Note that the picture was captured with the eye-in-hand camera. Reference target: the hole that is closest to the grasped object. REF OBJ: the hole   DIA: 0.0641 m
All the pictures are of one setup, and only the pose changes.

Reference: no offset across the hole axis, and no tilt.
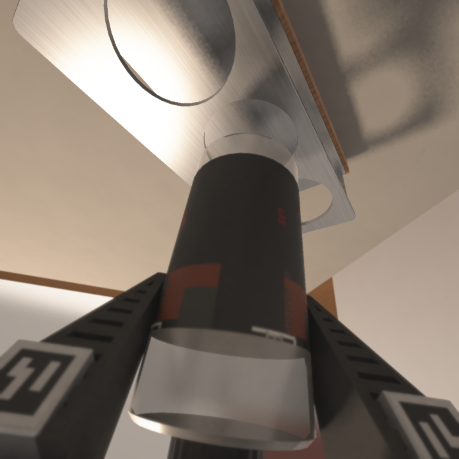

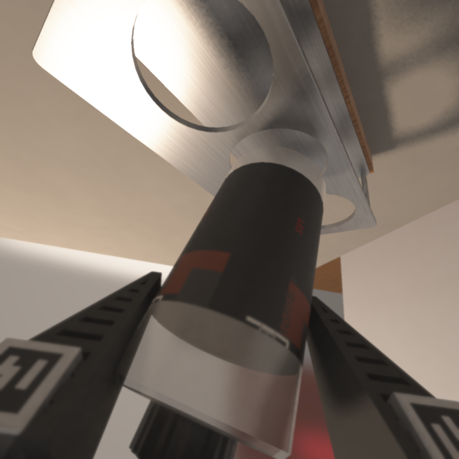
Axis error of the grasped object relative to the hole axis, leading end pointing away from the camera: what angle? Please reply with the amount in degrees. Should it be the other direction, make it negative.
17
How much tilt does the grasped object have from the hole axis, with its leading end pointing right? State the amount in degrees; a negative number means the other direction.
10
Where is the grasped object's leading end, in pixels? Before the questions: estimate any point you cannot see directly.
(275, 188)

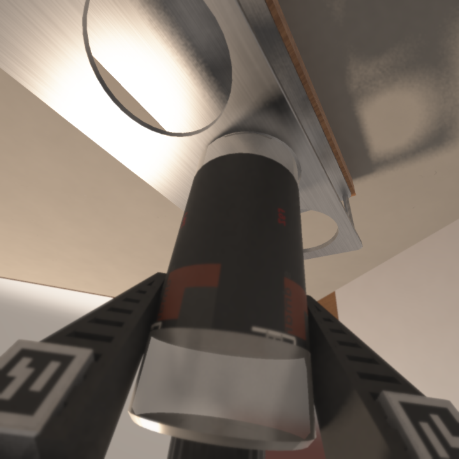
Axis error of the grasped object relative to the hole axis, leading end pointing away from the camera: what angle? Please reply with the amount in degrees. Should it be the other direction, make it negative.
0
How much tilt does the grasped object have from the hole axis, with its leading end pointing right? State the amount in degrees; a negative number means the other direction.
-1
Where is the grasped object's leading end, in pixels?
(246, 174)

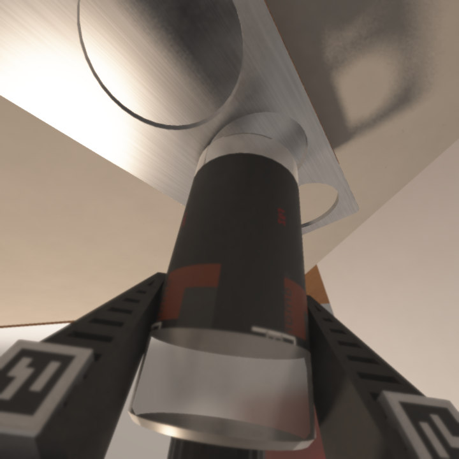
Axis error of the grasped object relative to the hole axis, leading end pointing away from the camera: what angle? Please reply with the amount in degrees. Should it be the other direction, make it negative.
5
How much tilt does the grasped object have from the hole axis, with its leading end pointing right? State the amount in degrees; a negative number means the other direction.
12
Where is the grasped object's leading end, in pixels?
(246, 174)

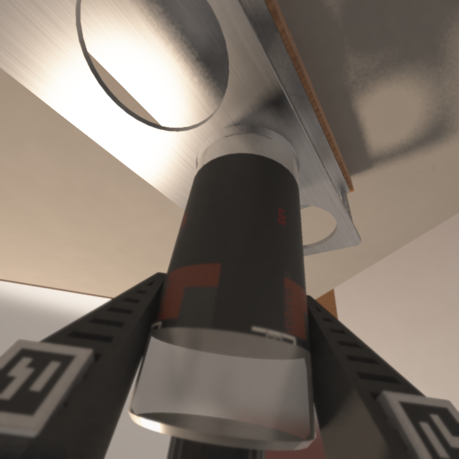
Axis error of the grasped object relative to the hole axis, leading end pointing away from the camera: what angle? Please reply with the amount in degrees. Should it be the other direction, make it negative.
0
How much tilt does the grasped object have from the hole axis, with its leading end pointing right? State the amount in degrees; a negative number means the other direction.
0
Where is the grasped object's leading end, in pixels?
(246, 175)

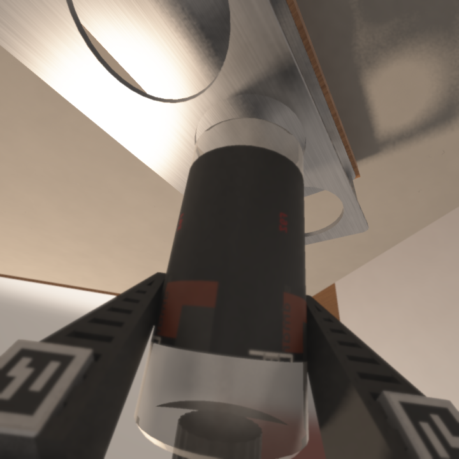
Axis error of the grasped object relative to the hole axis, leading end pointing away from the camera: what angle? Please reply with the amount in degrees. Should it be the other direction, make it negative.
-9
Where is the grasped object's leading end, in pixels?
(247, 160)

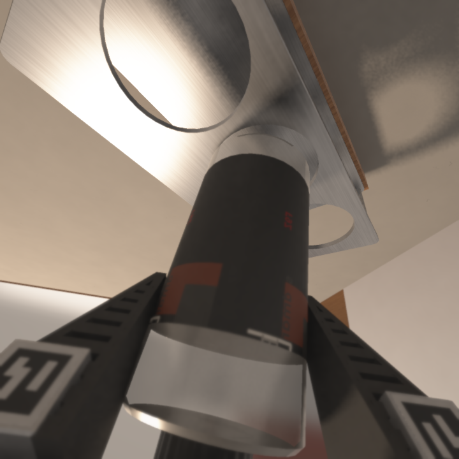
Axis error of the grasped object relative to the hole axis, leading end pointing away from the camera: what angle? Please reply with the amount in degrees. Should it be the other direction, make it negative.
0
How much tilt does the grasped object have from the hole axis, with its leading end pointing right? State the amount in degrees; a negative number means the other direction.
5
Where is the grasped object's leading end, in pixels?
(257, 175)
